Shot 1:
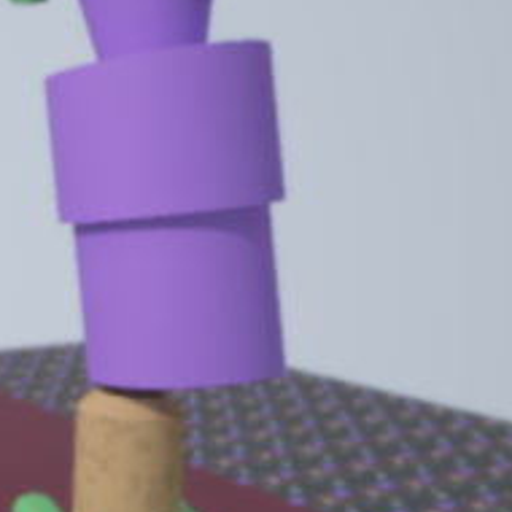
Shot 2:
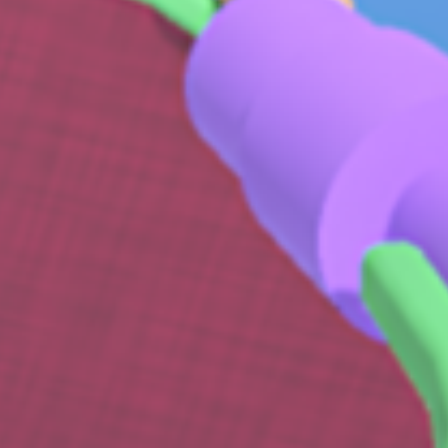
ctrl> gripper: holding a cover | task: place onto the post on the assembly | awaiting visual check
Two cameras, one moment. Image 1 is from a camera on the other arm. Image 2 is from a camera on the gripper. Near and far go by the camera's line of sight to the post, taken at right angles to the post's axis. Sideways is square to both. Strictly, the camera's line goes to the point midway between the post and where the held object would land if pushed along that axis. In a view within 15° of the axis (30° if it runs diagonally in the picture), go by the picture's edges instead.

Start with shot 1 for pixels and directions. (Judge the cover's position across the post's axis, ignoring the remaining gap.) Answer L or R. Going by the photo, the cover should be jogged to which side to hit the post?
L
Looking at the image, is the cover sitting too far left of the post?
No
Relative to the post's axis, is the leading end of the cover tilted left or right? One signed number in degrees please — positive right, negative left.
7
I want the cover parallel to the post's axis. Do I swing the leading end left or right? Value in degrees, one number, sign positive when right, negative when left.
-7
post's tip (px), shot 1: (130, 391)
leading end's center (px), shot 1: (183, 374)
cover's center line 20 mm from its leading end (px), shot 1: (165, 198)
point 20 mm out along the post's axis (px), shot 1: (137, 216)
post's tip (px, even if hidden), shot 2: (308, 29)
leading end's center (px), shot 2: (275, 74)
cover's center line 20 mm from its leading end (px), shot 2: (363, 150)
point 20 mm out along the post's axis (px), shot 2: (374, 110)
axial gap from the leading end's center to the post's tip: 2.2 mm
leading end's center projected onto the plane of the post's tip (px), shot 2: (269, 66)
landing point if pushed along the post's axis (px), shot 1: (182, 393)
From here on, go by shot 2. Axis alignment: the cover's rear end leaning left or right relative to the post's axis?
right
